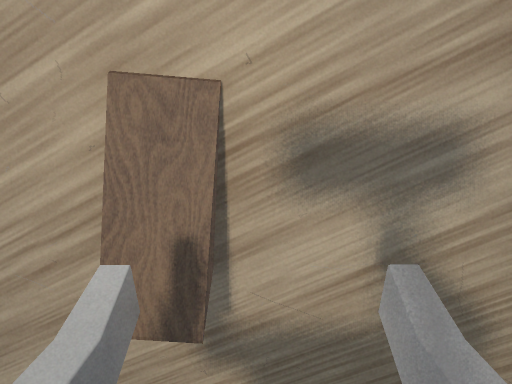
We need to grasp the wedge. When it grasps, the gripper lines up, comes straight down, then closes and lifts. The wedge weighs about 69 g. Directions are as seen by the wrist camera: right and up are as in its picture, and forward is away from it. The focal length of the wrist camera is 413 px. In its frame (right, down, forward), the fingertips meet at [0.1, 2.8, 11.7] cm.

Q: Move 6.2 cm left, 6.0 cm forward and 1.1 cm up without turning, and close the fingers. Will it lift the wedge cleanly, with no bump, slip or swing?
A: No.

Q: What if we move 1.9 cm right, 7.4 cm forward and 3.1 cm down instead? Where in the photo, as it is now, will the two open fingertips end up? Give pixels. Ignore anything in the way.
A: [222, 319] and [373, 319]

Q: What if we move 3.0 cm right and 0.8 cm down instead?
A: [240, 318] and [488, 319]
